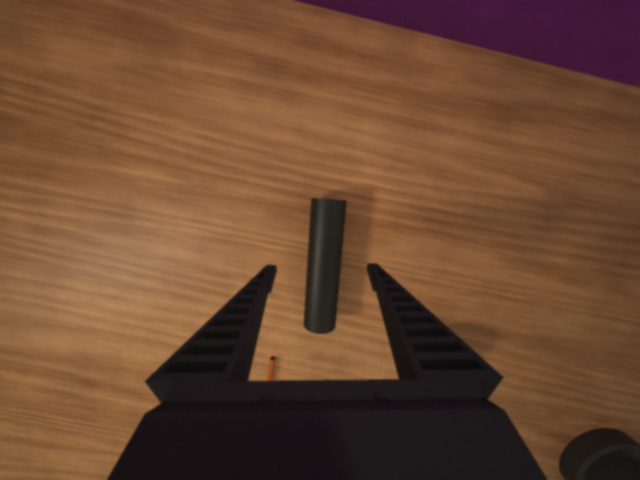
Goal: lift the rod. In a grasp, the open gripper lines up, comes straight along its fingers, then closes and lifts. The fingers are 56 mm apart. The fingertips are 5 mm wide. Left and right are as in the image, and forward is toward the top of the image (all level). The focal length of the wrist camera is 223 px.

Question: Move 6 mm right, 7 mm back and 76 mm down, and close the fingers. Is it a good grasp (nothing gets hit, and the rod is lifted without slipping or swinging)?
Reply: Yes

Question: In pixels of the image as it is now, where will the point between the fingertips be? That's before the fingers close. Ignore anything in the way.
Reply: (327, 249)
